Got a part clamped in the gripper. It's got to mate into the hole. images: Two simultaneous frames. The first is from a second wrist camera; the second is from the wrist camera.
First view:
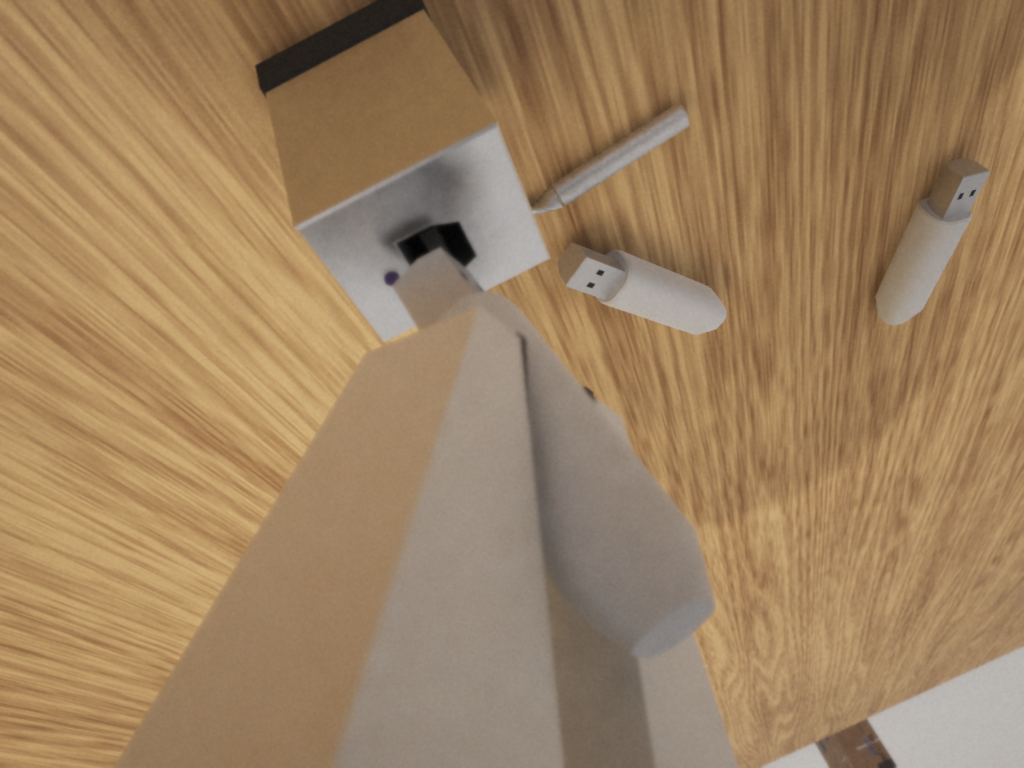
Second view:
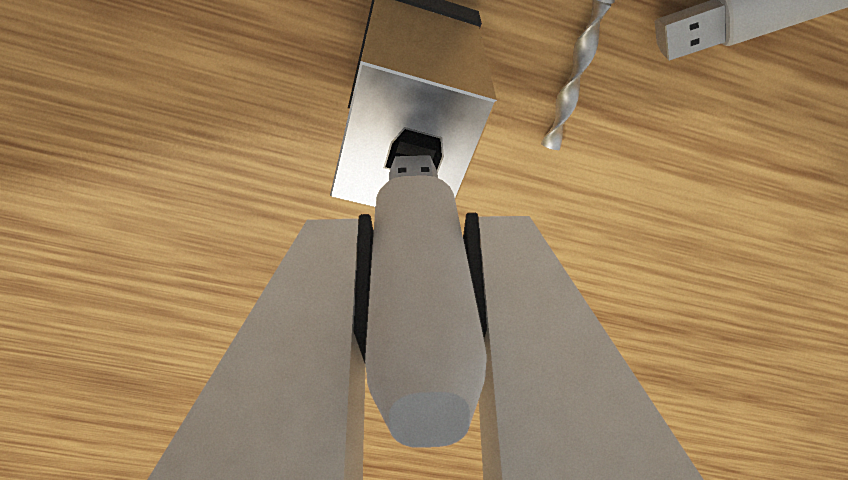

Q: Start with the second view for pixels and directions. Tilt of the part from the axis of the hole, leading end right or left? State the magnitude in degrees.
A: left, 2.3°
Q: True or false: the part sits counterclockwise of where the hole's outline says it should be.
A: True.
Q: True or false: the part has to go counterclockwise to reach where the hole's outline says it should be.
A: False.
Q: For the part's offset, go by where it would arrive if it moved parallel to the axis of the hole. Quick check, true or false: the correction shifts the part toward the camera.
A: True
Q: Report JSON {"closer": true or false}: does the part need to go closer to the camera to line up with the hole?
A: {"closer": true}
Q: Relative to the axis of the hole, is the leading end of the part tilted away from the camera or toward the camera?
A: away
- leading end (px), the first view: (433, 279)
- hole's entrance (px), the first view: (439, 253)
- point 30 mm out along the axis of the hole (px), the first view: (516, 431)
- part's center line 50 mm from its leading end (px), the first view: (673, 627)
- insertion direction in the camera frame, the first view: [-0.32, -0.71, 0.63]
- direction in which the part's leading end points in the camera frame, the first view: [-0.44, -0.63, 0.63]
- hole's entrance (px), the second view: (416, 153)
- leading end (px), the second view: (413, 175)
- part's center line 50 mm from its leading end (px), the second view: (429, 419)
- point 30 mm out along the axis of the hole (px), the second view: (413, 276)
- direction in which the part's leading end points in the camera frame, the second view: [-0.05, -0.53, 0.85]
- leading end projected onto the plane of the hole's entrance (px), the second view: (413, 163)
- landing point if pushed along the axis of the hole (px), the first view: (425, 261)
